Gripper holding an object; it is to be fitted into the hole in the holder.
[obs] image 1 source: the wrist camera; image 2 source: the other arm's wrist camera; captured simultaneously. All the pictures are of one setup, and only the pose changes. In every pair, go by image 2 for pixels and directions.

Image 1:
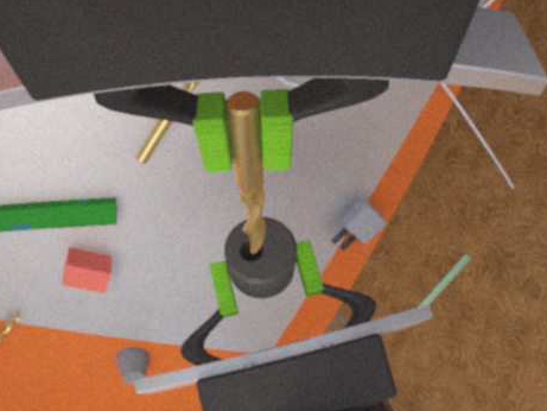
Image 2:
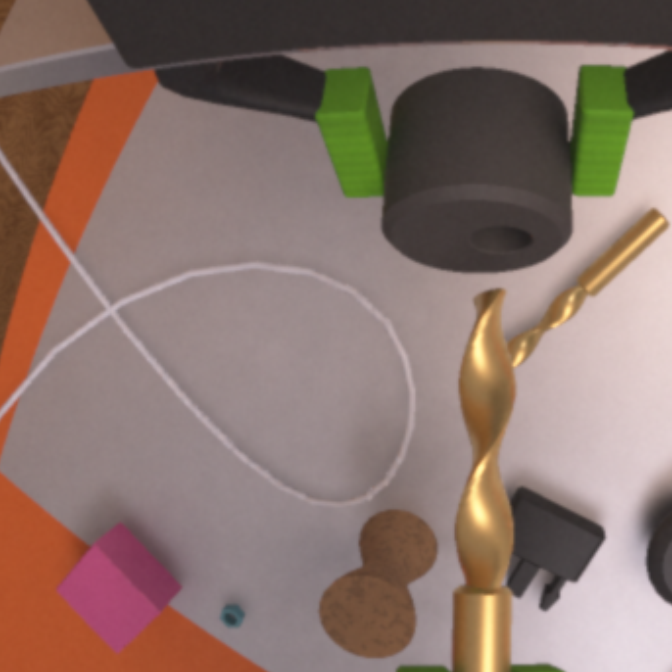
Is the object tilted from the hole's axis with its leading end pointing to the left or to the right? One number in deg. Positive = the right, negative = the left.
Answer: 1
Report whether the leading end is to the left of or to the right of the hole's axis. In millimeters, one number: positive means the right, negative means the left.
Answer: -1.8
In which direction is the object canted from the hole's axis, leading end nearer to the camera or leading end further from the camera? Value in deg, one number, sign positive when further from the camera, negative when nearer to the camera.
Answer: -3
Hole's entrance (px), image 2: x=501, y=240
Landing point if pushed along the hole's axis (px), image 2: x=490, y=235
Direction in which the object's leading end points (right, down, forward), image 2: [0.02, -0.98, 0.20]

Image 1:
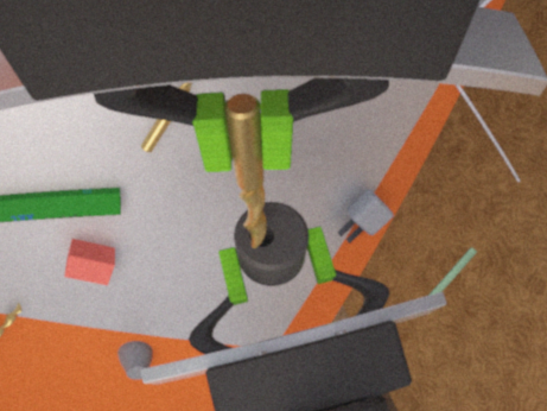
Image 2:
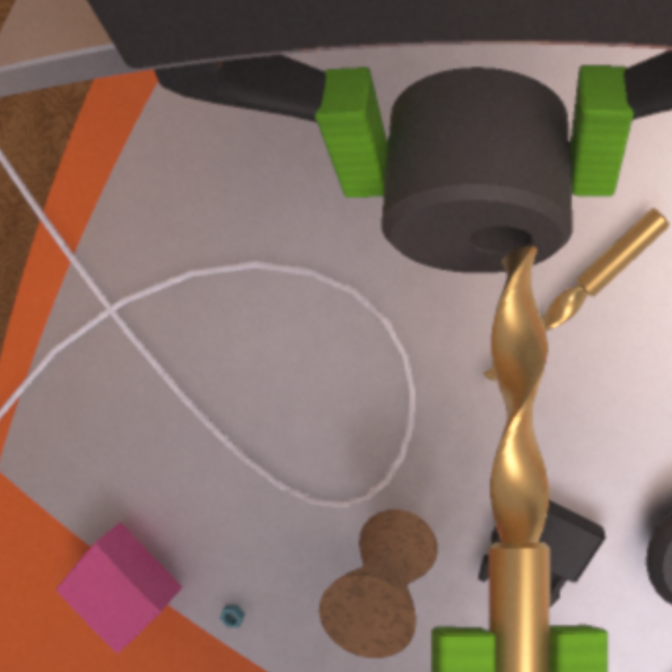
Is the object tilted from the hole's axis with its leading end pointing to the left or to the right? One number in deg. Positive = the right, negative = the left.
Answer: 0
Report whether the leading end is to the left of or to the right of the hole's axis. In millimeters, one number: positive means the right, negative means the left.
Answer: 3.0
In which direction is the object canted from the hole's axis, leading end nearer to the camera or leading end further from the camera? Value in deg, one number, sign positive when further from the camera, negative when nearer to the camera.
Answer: -1
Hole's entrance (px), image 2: x=501, y=240
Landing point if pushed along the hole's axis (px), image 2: x=518, y=234
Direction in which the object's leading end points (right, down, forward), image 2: [0.01, -0.97, 0.24]

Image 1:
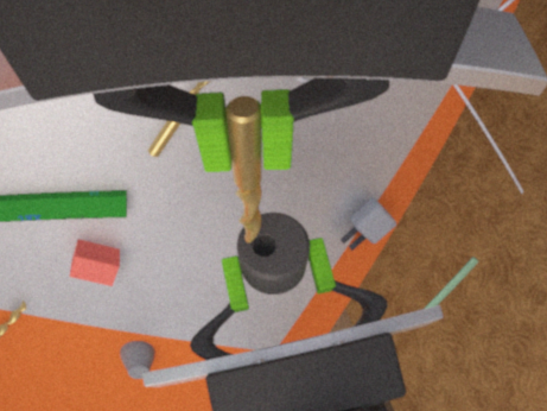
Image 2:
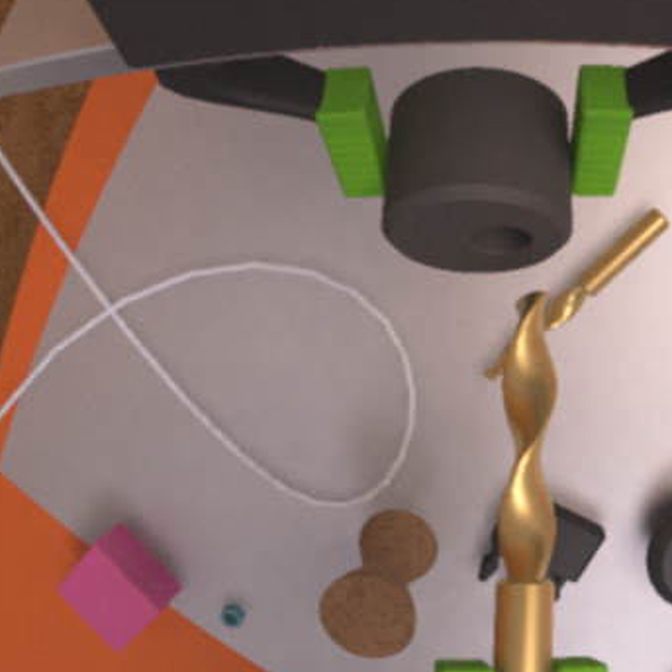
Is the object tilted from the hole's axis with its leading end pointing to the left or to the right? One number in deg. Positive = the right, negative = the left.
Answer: 1
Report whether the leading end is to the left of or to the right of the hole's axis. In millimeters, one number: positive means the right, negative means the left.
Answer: 5.0
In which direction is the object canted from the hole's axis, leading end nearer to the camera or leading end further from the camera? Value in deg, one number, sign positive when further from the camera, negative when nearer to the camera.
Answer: 2
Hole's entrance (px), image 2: x=501, y=240
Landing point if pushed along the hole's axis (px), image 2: x=530, y=247
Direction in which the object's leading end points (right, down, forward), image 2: [0.03, -0.96, 0.29]

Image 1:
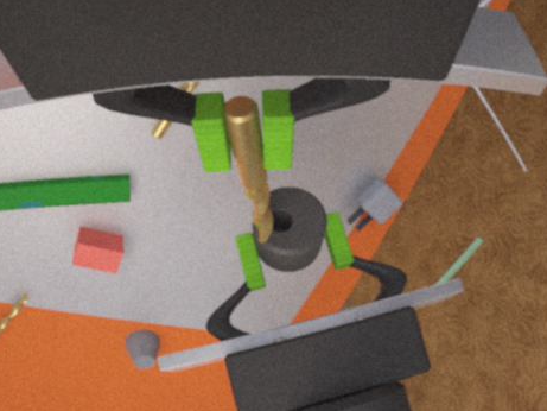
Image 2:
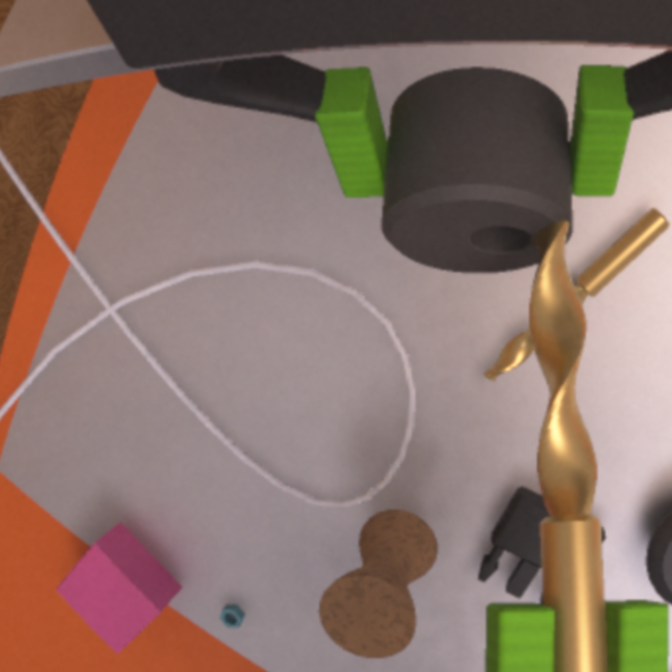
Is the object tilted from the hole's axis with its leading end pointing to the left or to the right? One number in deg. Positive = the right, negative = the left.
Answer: -3
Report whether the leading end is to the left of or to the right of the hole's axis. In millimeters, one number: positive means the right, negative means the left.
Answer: 8.2
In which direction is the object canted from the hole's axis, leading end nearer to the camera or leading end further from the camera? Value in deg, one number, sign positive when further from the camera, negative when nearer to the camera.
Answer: -1
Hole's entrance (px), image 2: x=501, y=240
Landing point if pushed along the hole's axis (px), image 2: x=550, y=230
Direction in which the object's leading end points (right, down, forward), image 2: [-0.04, -0.97, 0.25]

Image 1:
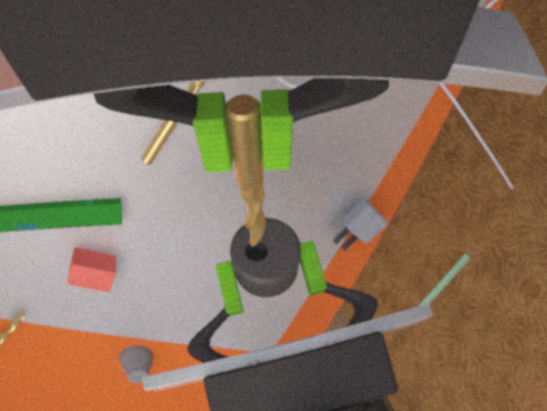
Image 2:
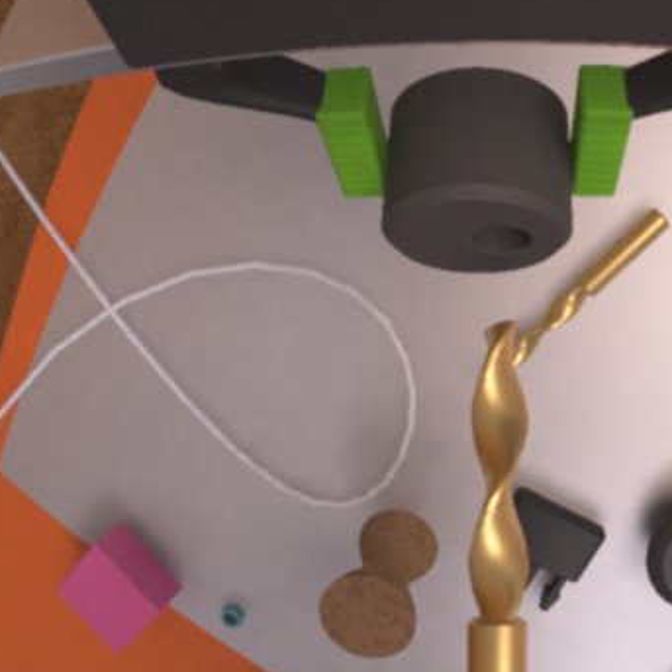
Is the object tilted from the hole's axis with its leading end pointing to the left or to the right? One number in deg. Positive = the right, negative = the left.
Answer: 0
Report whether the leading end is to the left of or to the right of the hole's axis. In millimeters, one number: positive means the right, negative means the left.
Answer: 0.0
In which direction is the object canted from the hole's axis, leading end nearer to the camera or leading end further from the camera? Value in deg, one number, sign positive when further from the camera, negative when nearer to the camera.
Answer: 0
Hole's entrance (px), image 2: x=501, y=240
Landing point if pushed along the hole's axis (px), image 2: x=501, y=240
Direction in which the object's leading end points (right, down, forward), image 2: [0.01, -0.97, 0.26]
